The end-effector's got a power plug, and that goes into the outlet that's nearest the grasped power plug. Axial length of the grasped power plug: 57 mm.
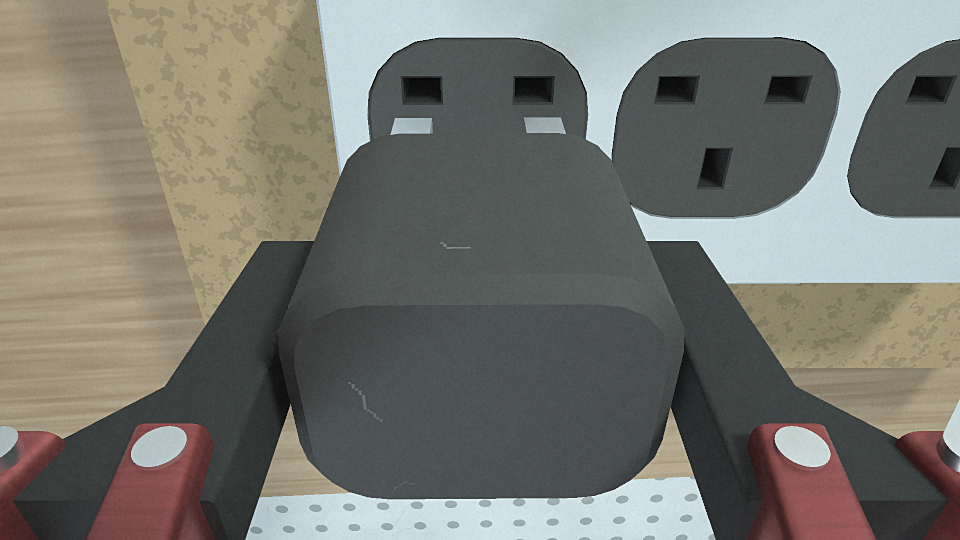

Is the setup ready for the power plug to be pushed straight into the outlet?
Yes. It's lined up and straight, so slide it straight in.
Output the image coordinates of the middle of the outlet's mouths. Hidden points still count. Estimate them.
(477, 135)
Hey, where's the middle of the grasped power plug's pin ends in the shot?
(478, 177)
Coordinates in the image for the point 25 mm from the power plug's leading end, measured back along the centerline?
(479, 251)
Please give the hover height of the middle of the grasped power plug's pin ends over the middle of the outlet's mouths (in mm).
19 mm
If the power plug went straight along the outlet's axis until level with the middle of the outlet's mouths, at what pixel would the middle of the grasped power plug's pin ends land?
(477, 137)
